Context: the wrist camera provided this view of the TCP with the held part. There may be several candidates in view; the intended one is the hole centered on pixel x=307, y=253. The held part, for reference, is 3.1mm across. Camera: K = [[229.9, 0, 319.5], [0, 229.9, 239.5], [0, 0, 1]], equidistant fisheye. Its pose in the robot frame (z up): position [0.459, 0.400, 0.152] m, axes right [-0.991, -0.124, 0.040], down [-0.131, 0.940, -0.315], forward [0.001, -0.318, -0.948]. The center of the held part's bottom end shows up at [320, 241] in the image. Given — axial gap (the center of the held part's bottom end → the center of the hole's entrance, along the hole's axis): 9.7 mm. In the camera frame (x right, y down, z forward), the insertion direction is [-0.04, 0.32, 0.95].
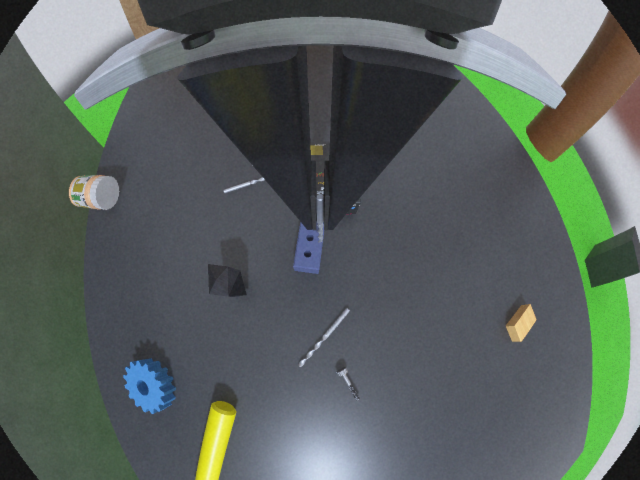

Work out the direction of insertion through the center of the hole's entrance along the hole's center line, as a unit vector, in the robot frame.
[0.00, 0.00, -1.00]
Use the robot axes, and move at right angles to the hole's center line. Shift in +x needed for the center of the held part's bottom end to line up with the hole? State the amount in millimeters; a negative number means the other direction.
6.6
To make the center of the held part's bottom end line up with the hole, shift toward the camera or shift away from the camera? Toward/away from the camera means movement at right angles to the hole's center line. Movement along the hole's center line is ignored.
Toward
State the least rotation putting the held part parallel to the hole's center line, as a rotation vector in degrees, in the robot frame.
[-2, -3, 0]
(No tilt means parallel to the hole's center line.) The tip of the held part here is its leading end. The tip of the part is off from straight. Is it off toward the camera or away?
toward
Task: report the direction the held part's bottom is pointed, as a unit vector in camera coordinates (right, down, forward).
[0.00, 0.36, 0.93]
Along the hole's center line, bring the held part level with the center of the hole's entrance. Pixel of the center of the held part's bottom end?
[319, 246]
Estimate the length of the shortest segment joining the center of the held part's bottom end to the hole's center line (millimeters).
8.9 mm
